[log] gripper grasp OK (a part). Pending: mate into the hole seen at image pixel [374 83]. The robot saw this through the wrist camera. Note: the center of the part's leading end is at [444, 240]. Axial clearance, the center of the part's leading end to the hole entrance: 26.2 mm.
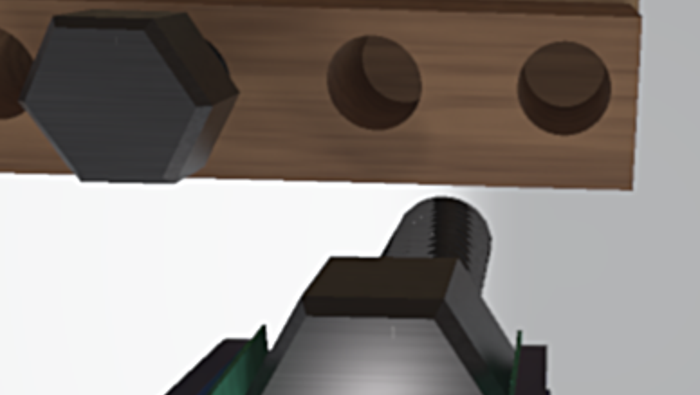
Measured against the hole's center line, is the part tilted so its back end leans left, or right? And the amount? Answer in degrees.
0 degrees
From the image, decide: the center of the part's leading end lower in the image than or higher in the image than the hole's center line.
lower
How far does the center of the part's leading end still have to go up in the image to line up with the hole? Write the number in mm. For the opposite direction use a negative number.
27
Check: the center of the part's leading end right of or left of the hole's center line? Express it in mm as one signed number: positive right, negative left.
17
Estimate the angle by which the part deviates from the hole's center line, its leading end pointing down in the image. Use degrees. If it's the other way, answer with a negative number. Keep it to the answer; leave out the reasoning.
0
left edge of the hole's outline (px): [326, 83]
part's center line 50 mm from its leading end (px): [401, 349]
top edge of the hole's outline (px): [370, 35]
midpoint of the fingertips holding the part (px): [394, 367]
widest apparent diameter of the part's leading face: 90 px
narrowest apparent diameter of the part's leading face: 83 px
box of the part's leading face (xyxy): [399, 197, 488, 281]
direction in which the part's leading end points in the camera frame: [-0.01, -0.34, 0.94]
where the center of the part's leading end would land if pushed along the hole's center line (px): [459, 203]
